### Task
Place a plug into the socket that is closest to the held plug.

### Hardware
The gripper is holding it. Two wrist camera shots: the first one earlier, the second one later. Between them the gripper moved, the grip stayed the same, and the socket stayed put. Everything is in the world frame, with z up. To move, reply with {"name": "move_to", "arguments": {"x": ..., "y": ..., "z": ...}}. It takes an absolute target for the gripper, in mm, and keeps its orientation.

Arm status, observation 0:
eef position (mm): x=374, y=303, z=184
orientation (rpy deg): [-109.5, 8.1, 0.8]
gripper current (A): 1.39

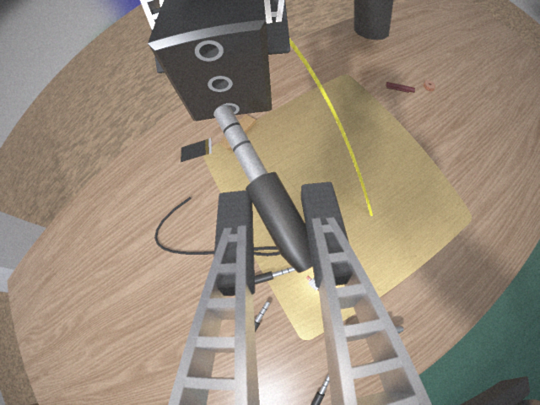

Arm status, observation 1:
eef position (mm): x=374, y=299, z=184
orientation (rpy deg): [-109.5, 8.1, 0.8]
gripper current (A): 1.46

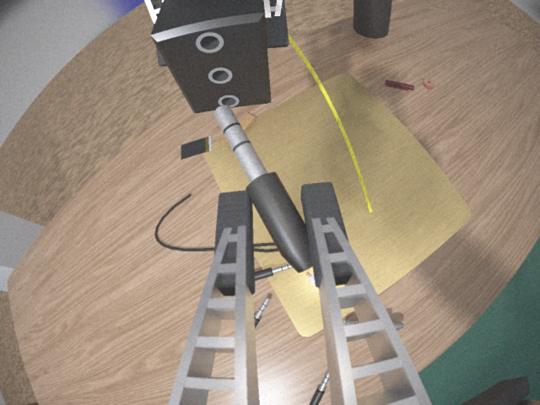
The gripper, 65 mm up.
{"name": "move_to", "arguments": {"x": 374, "y": 299, "z": 249}}
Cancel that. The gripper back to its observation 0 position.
{"name": "move_to", "arguments": {"x": 374, "y": 303, "z": 184}}
